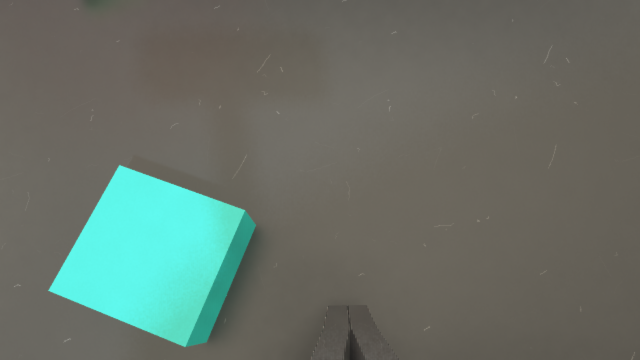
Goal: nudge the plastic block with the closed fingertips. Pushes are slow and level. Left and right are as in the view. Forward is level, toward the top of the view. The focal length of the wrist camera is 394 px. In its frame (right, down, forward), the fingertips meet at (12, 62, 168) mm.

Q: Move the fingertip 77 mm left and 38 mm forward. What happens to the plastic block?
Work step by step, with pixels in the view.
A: The push goes from (347, 324) to (178, 236).
In the view, it goes mostly left.
The center of mass is at (163, 254).
The push's line passes above the center of mass.
Pushing left, above the center of mass, turns it counterclockwise.
Answer: It slides, and turns counterclockwise by about 15° (seen from above).

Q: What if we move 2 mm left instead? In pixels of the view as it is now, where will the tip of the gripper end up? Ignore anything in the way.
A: (342, 324)

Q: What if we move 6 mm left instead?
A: (332, 324)

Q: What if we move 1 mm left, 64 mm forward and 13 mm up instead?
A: (344, 172)

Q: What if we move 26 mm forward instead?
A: (346, 262)

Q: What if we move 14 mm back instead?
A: (348, 359)
